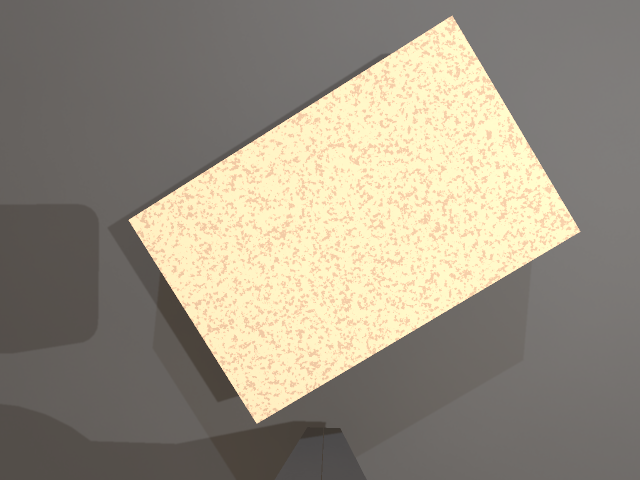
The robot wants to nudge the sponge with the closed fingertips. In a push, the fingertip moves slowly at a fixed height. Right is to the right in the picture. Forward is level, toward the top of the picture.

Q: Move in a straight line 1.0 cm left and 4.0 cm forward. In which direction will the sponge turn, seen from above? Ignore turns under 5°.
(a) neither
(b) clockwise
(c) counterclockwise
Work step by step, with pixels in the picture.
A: The push goes from [323, 447] to [289, 311].
In the picture, it goes mostly up.
The center of mass is at [349, 224].
The push's line passes left of the center of mass.
Pushing up, left of the center of mass, turns it clockwise.
Answer: b
